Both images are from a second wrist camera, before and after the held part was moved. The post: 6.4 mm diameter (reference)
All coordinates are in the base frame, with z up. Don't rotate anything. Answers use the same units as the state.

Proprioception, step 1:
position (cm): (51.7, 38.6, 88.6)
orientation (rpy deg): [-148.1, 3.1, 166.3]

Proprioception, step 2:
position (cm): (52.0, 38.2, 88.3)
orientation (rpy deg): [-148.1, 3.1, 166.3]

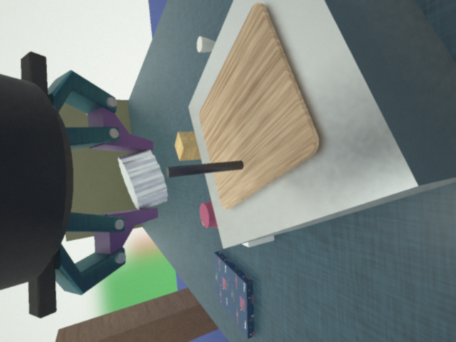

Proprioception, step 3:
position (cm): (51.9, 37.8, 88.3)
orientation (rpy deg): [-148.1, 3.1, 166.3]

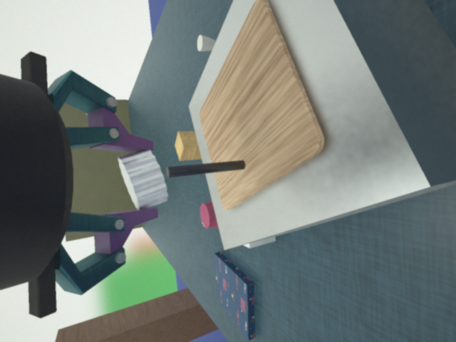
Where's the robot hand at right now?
(51.9, 37.8, 88.3)
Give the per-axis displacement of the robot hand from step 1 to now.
(0.2, -0.8, -0.3)
